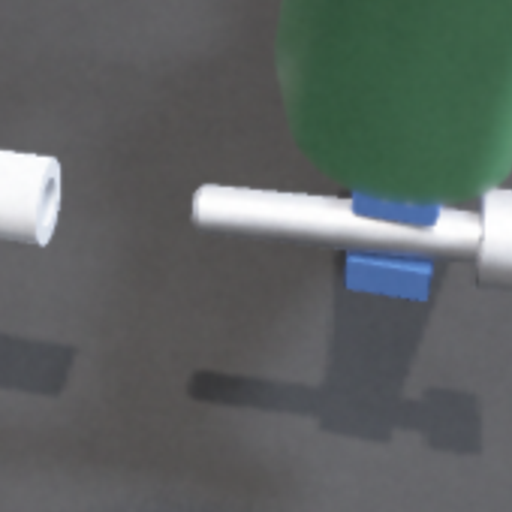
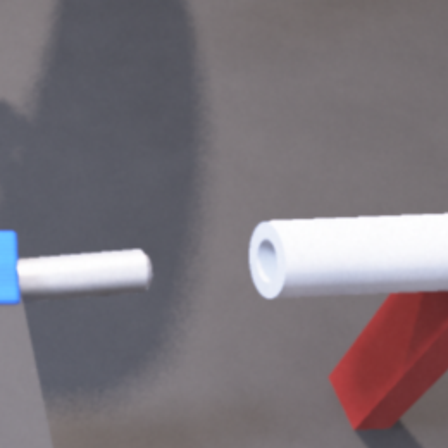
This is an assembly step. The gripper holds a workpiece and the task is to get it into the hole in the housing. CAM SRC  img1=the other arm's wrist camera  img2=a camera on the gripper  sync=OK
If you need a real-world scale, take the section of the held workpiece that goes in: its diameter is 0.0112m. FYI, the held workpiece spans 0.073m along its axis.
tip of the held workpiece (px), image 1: (194, 208)
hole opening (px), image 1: (48, 201)
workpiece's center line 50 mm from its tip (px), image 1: (426, 233)
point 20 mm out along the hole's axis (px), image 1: (133, 213)
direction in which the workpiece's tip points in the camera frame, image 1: [-0.96, -0.09, 0.26]
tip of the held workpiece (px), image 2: (147, 270)
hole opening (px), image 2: (266, 259)
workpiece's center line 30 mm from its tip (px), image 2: (32, 280)
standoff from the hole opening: 33.2 mm
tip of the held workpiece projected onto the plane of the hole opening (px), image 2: (273, 265)
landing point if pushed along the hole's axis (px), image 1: (52, 188)

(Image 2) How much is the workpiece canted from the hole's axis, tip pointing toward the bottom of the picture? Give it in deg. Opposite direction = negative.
-2.4

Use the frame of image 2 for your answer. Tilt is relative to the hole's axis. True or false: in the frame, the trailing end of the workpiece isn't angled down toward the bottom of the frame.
False

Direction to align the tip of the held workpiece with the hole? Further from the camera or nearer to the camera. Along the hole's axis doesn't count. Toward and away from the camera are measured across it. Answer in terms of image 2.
further

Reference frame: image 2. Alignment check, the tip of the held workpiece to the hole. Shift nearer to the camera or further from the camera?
further

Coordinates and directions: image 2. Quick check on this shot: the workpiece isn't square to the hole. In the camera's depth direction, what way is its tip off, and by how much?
Away from the camera, 2.2°
